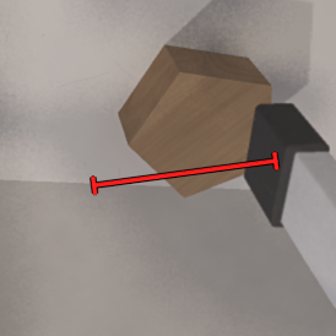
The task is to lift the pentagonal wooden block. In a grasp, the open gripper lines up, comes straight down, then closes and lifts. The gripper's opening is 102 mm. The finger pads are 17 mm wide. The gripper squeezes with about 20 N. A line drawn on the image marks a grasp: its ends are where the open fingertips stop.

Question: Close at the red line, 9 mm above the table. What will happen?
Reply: It slips out as the fingers close.
